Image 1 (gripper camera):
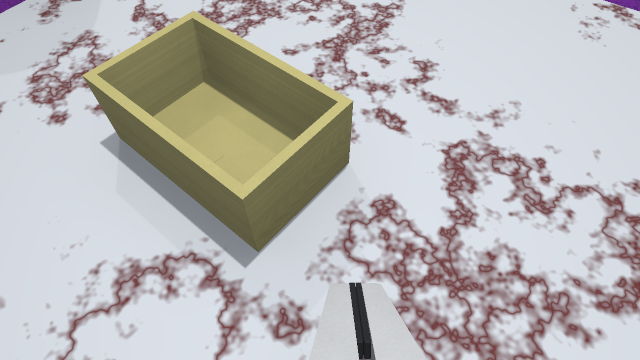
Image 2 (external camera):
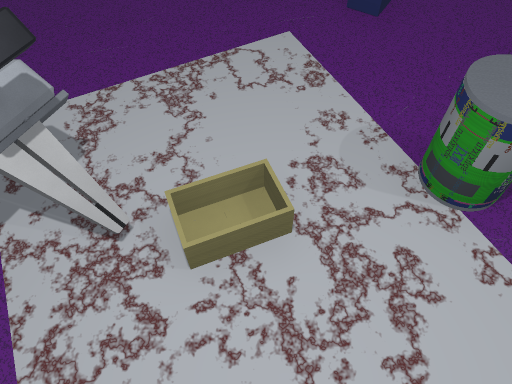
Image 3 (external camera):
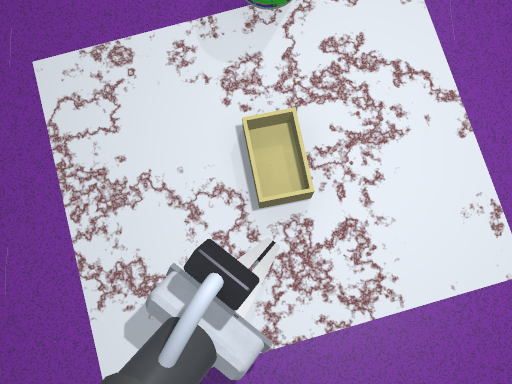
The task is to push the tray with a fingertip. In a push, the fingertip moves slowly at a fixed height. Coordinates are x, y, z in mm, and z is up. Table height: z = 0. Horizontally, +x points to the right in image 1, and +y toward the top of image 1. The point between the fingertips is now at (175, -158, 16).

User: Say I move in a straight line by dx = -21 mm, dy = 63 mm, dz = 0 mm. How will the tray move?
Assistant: It slides, and turns counterclockwise by about 10° (seen from above).
